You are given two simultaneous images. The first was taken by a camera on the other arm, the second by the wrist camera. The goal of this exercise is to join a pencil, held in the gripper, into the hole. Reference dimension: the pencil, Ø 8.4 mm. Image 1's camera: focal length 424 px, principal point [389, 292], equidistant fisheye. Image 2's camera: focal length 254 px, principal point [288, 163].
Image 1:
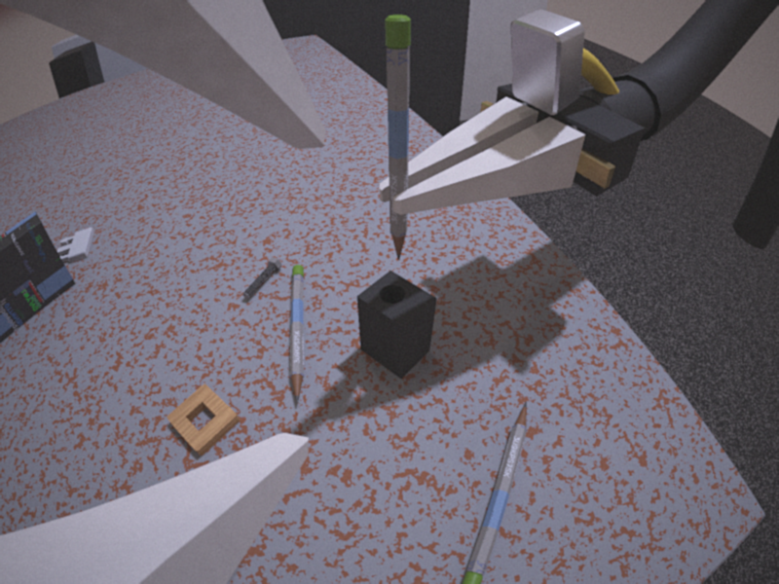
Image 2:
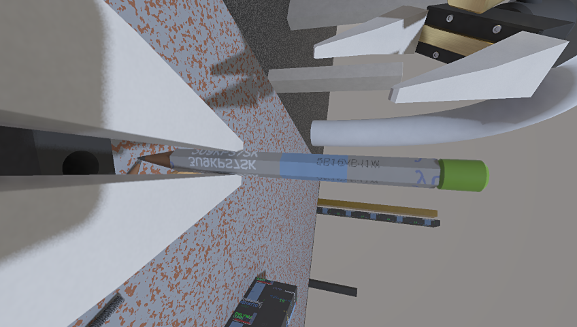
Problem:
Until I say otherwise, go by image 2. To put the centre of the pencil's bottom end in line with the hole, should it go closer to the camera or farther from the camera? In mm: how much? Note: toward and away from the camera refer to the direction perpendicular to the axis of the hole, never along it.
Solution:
0 mm

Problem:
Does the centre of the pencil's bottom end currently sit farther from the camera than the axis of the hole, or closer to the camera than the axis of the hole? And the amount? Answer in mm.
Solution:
0 mm

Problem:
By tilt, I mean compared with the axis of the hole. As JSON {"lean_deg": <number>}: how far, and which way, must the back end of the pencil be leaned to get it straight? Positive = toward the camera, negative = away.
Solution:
{"lean_deg": 2}

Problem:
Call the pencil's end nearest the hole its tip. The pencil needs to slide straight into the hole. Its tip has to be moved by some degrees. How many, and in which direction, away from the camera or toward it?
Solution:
2 degrees, away from the camera.

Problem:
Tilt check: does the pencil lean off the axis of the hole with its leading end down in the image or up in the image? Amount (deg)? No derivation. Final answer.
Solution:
1° down

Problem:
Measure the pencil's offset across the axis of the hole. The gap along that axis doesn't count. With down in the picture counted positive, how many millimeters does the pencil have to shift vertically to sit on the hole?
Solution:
5 mm
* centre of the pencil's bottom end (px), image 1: [398, 259]
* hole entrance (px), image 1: [392, 293]
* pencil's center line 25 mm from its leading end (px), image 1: [398, 218]
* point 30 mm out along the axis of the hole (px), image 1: [393, 251]
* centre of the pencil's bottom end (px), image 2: [138, 158]
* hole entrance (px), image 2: [81, 167]
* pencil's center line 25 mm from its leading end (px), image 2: [195, 161]
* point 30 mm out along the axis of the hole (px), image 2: [138, 172]
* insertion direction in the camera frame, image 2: [-0.95, -0.06, 0.30]
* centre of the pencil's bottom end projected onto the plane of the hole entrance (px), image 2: [84, 154]
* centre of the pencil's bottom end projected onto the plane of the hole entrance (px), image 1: [397, 300]

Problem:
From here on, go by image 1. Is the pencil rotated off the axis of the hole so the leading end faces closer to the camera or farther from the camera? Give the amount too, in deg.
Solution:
2° farther

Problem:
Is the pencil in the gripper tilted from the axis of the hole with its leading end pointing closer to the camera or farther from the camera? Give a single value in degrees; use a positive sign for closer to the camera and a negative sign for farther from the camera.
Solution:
-2
